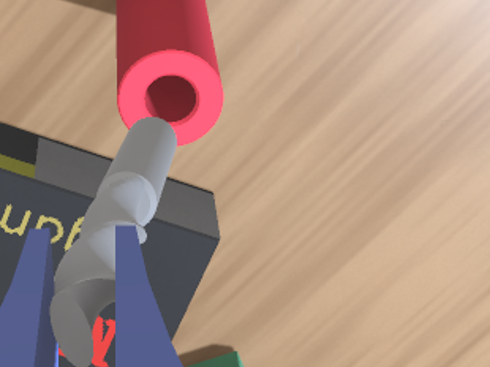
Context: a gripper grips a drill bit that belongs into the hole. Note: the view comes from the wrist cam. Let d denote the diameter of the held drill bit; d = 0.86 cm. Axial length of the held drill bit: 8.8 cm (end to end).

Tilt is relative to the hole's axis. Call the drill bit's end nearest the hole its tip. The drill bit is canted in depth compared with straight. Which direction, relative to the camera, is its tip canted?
Away from the camera
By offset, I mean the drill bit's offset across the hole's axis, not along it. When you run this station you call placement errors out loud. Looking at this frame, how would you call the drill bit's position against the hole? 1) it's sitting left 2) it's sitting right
1
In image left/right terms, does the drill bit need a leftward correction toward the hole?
No
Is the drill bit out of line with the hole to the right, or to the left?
left
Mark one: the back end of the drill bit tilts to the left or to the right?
left
